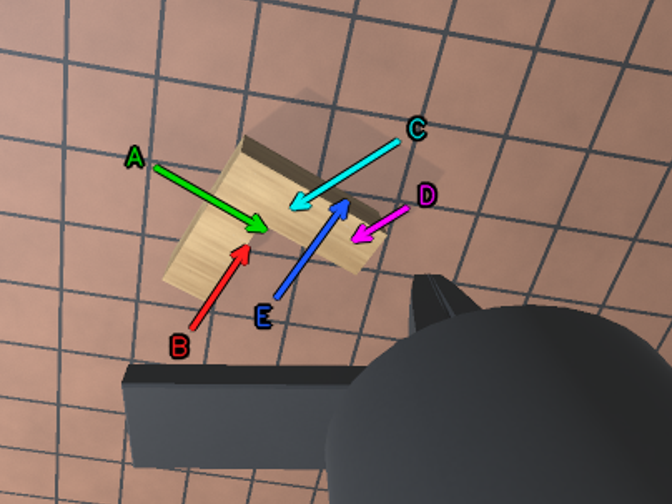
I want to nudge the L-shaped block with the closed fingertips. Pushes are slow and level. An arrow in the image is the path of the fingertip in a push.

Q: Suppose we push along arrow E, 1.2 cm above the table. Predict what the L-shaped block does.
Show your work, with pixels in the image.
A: The push goes from [276, 297] to [345, 202].
In the image, it goes mostly up.
The center of mass is at [265, 218].
The push's line passes right of the center of mass.
Pushing up, right of the center of mass, turns it counterclockwise.
Answer: It slides, and turns counterclockwise by about 30° (seen from above).
